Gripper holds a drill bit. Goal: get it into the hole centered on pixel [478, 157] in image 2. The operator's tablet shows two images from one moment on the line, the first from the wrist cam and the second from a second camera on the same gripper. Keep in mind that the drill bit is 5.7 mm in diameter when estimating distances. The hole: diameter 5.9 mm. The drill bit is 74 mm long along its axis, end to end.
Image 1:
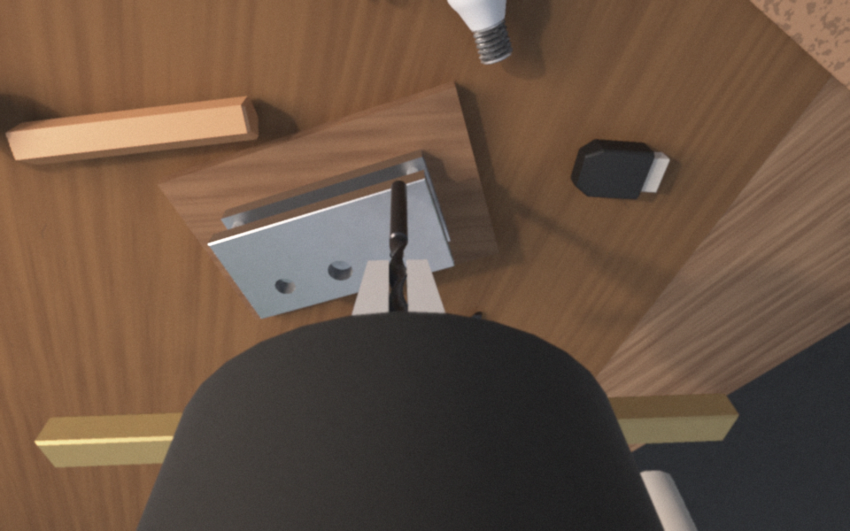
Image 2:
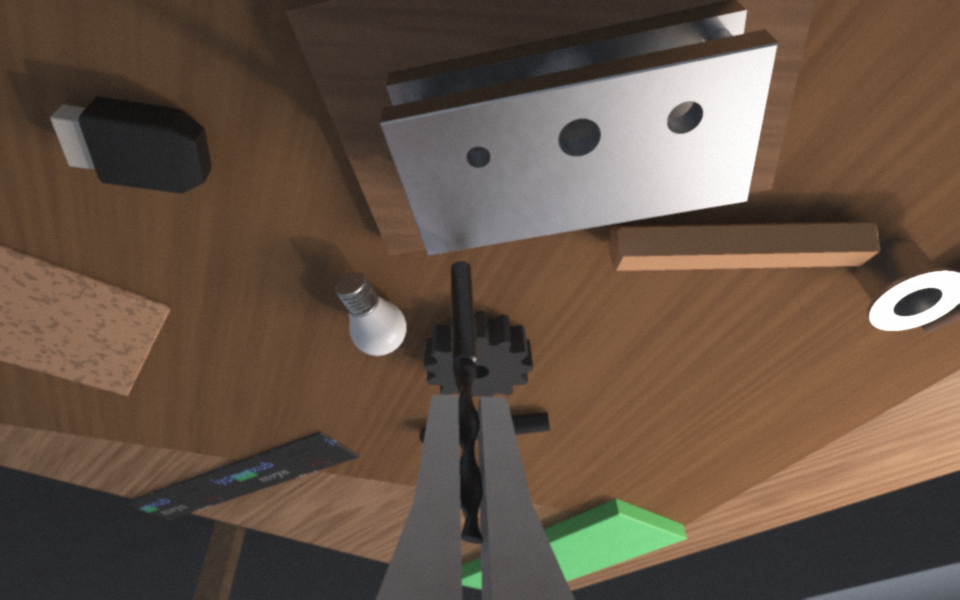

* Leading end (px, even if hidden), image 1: [399, 186]
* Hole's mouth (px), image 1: [397, 254]
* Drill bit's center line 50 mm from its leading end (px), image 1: [398, 276]
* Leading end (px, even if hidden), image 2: [460, 267]
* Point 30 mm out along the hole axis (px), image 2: [483, 238]
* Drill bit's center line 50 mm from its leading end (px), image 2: [467, 425]
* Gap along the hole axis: 4 mm
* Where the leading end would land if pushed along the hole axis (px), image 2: [460, 256]
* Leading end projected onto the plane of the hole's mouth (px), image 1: [398, 181]
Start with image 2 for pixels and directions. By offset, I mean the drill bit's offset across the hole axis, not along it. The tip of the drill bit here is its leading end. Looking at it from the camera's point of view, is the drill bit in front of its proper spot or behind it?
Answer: behind
